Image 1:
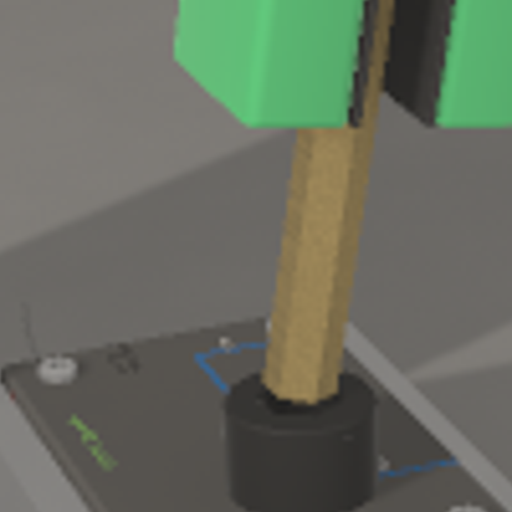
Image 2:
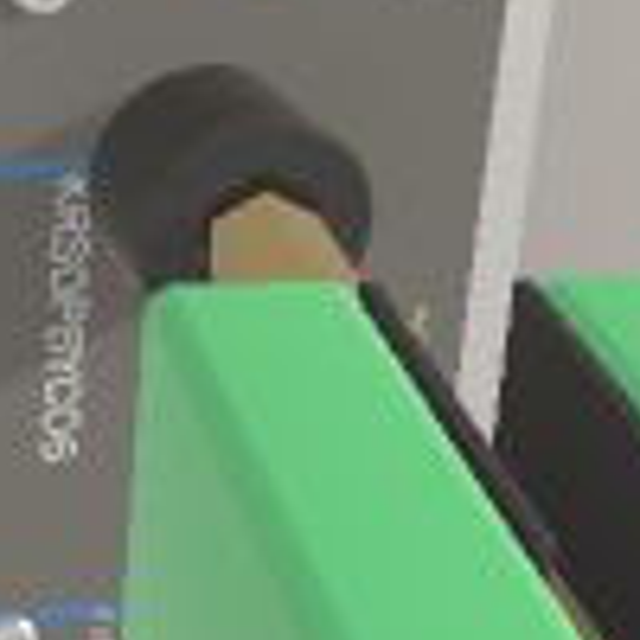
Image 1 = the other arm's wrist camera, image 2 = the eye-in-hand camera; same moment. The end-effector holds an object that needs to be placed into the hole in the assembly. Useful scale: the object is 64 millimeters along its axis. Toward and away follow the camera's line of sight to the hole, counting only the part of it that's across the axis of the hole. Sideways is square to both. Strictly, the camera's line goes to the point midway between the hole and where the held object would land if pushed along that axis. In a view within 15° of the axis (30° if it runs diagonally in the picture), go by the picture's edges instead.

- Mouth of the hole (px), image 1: (300, 397)
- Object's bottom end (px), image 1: (299, 390)
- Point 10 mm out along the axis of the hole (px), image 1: (298, 307)
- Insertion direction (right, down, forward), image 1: [0.05, 0.88, 0.47]
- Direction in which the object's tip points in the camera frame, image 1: [-0.10, 0.89, 0.43]
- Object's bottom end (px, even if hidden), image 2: (261, 242)
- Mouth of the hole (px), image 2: (258, 235)
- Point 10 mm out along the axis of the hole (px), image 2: (324, 302)
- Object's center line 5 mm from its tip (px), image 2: (281, 275)
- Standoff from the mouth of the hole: 0.6 mm
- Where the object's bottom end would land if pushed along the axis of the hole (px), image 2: (257, 238)
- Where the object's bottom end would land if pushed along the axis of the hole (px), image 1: (299, 396)
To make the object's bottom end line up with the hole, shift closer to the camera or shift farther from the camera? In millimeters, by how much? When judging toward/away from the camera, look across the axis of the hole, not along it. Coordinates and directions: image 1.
0.2 mm closer
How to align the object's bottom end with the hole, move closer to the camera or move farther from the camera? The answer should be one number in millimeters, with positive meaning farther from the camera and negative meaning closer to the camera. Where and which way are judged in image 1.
-0.2
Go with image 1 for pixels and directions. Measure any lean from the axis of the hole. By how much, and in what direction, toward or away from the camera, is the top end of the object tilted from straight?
3° away from the camera
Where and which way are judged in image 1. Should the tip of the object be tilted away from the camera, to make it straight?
Yes
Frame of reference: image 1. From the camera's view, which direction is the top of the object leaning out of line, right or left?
Right
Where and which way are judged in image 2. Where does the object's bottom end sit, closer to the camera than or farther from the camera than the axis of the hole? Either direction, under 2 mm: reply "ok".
ok
